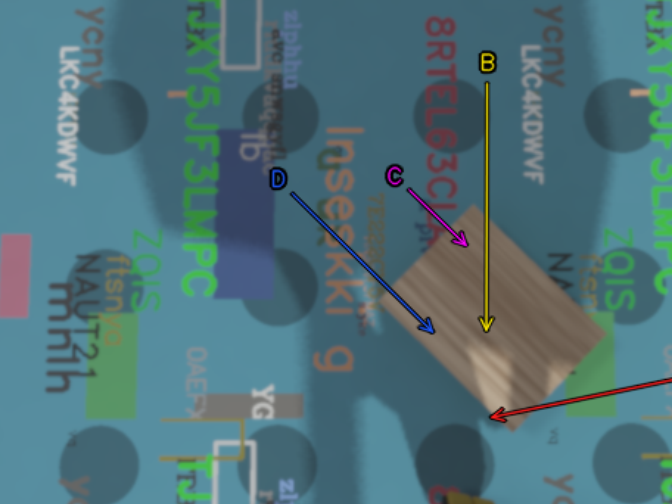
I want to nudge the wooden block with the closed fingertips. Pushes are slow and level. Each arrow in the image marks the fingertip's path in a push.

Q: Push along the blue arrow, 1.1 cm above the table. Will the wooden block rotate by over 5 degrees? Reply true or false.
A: true
